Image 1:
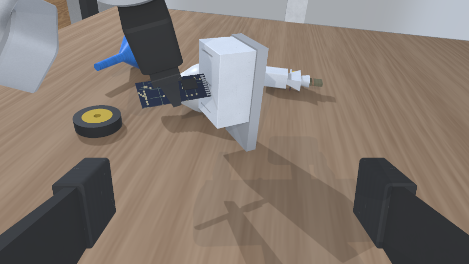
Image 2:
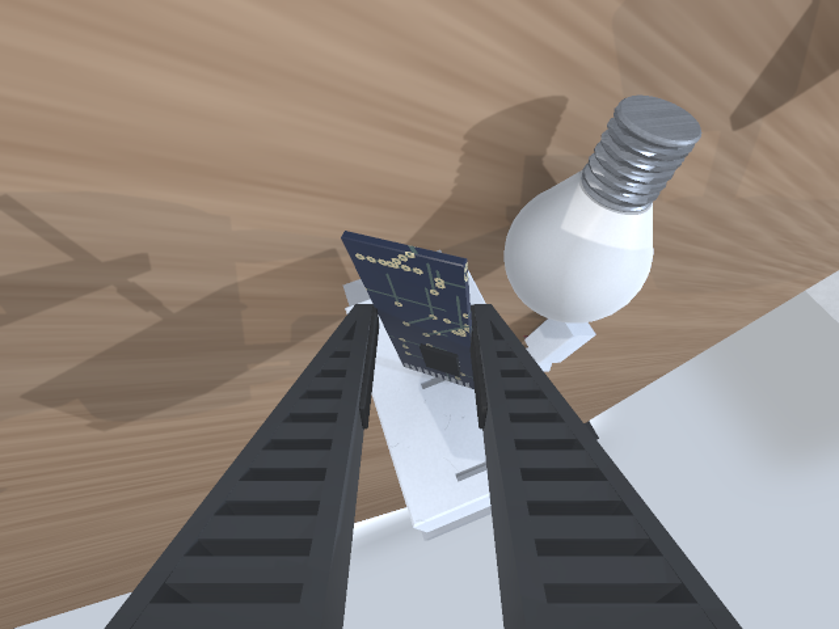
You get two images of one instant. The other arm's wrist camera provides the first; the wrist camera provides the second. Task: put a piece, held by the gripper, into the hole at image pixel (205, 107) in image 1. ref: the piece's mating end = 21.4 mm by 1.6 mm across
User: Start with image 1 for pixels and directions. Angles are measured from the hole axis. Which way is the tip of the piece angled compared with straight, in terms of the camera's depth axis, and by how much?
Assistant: Away from the camera, 2°
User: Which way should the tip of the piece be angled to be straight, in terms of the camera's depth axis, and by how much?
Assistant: Toward the camera, 2°
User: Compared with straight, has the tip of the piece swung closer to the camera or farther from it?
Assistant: farther
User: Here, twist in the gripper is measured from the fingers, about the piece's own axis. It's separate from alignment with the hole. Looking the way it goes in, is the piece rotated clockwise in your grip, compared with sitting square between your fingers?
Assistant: Yes
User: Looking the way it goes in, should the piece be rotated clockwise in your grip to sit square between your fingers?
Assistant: No
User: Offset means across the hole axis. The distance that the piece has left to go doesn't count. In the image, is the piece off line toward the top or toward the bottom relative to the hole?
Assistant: Toward the top
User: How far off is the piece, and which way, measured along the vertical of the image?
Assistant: 19.7 mm toward the top
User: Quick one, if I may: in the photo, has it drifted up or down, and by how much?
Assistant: Up, 19.7 mm
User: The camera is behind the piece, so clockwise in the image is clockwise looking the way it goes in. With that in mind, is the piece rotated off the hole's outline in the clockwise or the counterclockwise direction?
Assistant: It's rotated off in the clockwise direction.
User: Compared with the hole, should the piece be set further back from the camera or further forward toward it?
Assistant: Further back
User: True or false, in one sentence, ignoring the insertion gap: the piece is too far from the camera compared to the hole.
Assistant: False, it is not too far from the camera.
